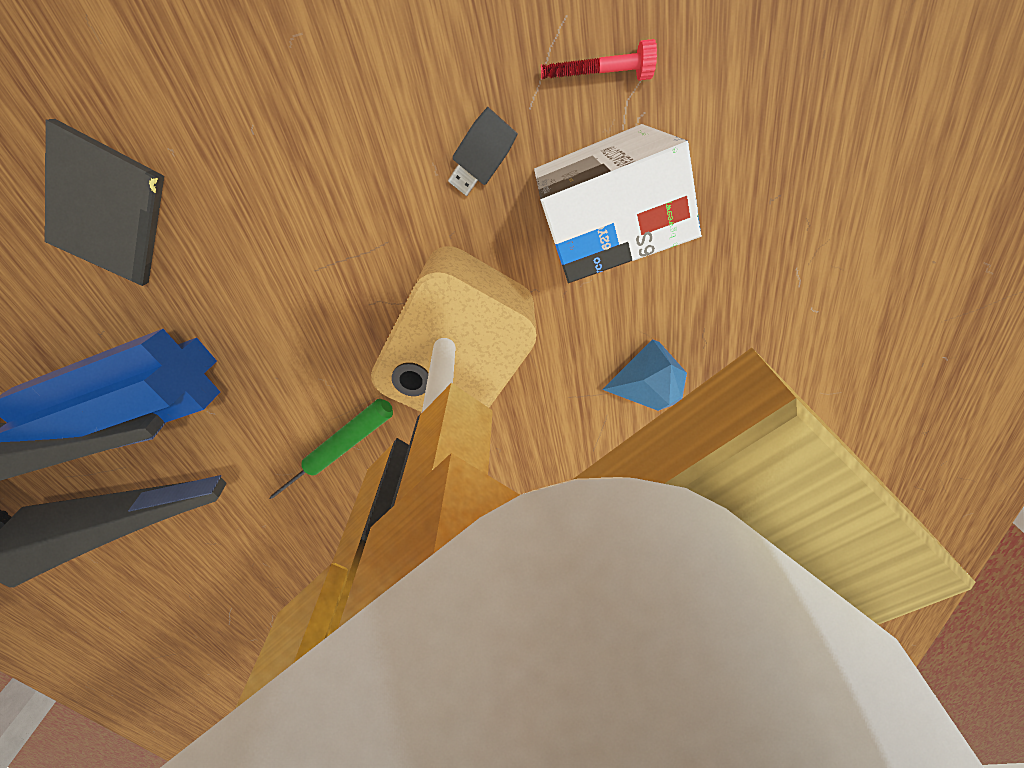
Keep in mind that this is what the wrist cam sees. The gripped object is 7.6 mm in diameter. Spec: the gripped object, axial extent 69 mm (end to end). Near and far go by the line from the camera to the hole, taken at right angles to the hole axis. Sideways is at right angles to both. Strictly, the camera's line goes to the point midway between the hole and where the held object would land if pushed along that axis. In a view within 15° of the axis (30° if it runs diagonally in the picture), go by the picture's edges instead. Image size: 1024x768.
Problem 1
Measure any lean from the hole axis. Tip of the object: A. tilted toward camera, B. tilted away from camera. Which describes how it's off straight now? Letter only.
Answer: B
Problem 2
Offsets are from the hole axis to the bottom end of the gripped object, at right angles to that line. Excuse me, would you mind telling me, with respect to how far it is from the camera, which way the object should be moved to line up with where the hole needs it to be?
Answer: Farther from the camera
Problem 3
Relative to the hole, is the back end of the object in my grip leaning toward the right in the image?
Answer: Yes
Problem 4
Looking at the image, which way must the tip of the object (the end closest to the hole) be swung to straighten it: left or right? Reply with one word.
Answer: right
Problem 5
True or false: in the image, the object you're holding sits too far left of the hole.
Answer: False
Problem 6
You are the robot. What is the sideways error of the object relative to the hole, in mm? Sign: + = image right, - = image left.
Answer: +8 mm
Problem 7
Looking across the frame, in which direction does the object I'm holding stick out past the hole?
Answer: To the right.
